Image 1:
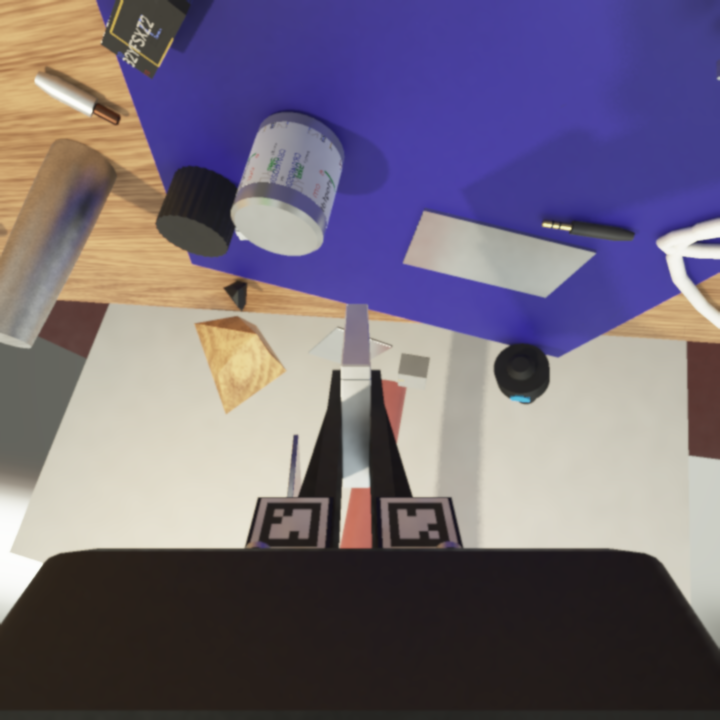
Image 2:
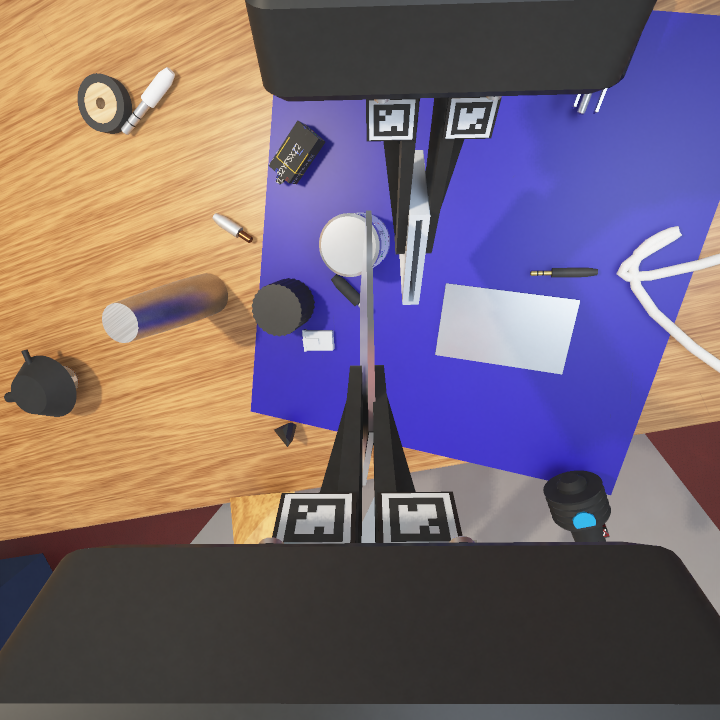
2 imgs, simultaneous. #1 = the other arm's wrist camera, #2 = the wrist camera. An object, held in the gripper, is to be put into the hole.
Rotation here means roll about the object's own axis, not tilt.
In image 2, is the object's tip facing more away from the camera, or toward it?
Away
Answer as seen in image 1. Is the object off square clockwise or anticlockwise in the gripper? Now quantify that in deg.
Anticlockwise, 4.0°
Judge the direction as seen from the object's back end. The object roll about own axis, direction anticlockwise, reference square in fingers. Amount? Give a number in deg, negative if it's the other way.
-4.0
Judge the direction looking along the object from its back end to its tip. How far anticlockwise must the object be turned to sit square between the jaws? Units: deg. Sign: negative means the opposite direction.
4.0
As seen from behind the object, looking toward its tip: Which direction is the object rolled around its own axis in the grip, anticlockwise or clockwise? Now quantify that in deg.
Clockwise, 4.0°
